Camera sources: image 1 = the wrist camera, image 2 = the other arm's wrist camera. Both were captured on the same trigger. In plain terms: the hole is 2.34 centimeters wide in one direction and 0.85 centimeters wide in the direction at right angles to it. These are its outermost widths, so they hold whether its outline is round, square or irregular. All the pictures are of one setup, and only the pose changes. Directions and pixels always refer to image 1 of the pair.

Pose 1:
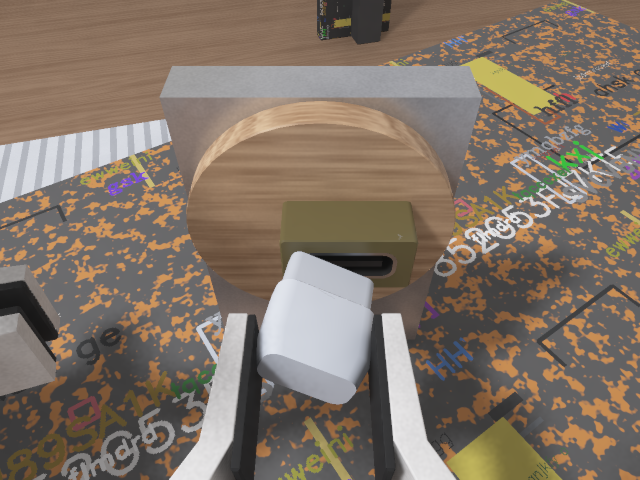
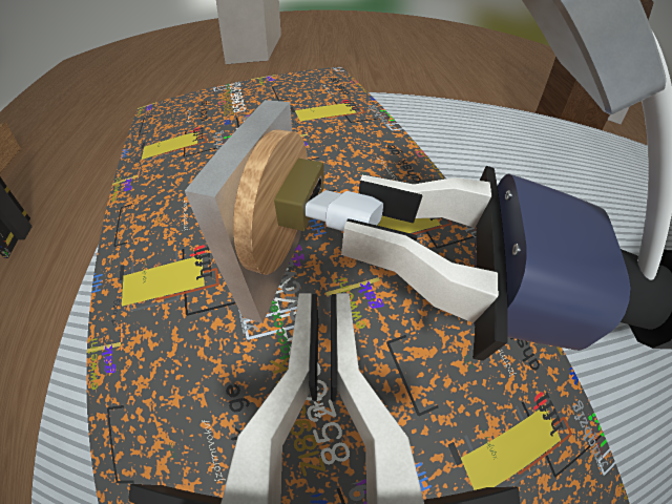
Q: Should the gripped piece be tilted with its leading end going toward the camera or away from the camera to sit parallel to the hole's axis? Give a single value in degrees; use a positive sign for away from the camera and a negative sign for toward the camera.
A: -7.9

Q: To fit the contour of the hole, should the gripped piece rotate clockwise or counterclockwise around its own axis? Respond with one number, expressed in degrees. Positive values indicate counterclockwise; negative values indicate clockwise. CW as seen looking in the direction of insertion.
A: +20.2
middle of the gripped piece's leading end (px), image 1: (330, 274)
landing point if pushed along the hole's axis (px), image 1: (330, 266)
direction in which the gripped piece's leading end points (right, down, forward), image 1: [0.18, -0.64, 0.75]
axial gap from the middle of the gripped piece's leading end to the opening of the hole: 2.5 mm

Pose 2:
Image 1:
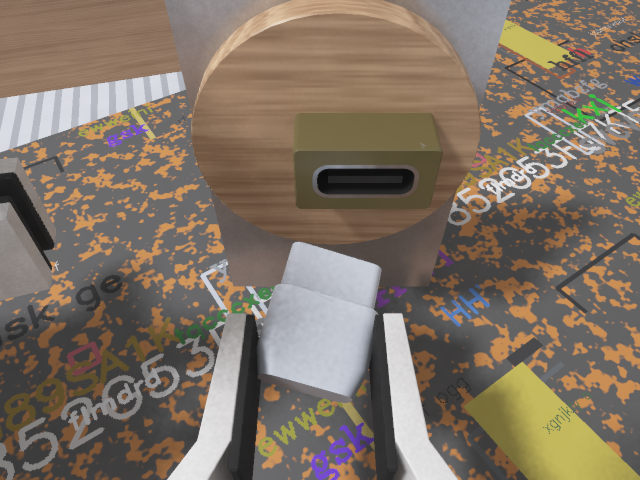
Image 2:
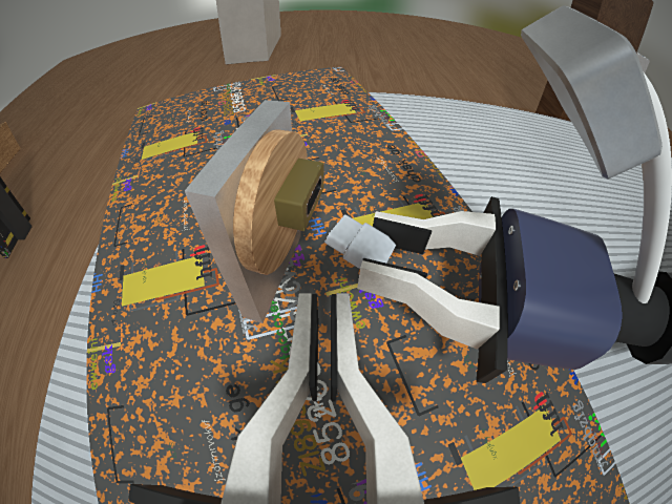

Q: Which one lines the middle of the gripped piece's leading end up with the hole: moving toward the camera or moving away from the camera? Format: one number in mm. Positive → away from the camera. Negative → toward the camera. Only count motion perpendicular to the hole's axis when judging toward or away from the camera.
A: -12.6

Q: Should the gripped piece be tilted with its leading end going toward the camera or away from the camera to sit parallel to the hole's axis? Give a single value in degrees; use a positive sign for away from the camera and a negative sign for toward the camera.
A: +11.9

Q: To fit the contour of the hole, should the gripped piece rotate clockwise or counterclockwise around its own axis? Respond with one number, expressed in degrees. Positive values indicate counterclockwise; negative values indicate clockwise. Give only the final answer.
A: +13.1
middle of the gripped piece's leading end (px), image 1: (336, 258)
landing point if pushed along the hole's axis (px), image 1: (335, 219)
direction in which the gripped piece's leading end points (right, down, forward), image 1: [0.23, -0.86, 0.45]
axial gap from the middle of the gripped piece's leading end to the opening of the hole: 13.4 mm
